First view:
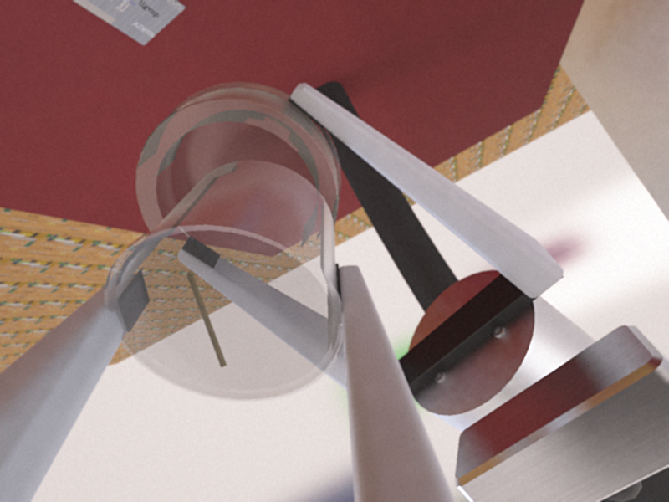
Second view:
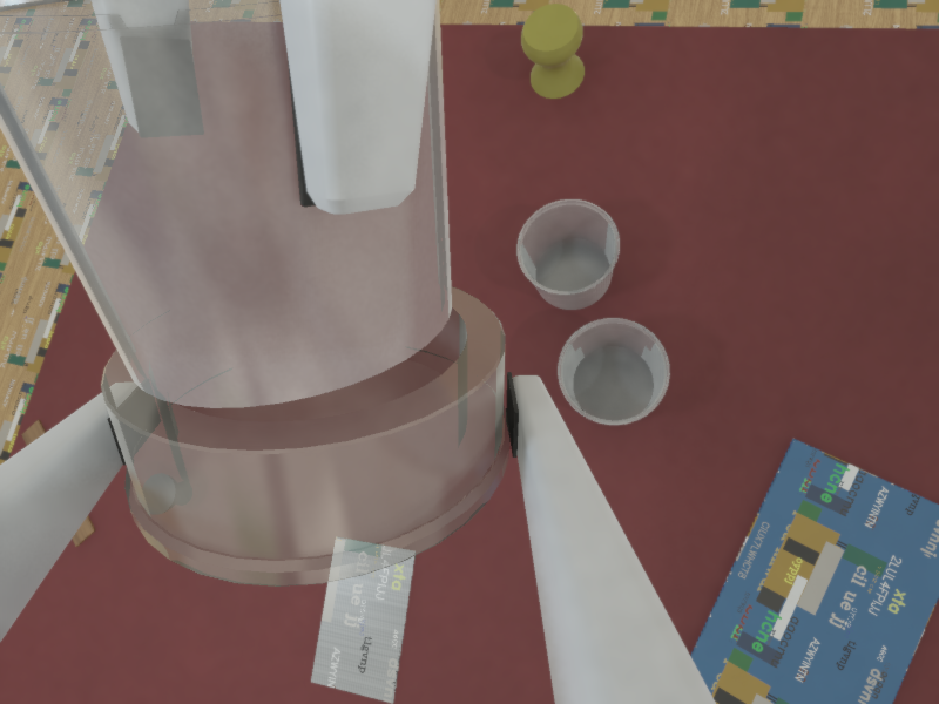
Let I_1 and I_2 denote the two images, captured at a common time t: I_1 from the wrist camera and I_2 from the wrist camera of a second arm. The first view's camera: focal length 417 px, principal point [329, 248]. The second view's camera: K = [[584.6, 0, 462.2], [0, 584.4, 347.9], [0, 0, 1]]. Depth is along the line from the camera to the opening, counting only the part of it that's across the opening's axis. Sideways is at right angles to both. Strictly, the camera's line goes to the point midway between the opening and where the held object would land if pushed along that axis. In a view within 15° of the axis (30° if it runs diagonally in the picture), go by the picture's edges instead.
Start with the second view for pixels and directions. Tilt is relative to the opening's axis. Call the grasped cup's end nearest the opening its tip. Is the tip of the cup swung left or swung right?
It's swung right.
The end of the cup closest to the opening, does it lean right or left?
It leans right.
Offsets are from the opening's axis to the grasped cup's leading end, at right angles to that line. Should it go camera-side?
No.
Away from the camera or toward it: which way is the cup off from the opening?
toward
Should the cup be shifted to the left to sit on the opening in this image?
No
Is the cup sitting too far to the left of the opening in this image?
Yes
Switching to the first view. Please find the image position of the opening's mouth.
[237, 203]
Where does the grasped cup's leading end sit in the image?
[260, 230]
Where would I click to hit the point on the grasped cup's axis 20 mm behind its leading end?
[247, 266]
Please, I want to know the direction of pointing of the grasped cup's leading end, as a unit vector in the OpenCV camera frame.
[0.05, -0.56, 0.83]
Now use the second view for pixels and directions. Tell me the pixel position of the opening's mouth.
[315, 335]
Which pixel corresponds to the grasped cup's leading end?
[298, 320]
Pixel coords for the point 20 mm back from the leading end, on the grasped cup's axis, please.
[266, 194]
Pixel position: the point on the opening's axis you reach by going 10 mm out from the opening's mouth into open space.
[308, 283]
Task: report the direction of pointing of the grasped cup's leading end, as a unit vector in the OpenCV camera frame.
[0.10, 0.88, 0.47]
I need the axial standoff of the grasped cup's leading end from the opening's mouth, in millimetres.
7.8
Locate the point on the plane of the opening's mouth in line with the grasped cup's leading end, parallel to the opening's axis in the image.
[304, 363]
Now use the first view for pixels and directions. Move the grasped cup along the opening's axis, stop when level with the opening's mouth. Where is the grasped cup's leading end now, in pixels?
[263, 220]
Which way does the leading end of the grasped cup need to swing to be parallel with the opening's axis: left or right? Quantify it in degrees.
1 degree left
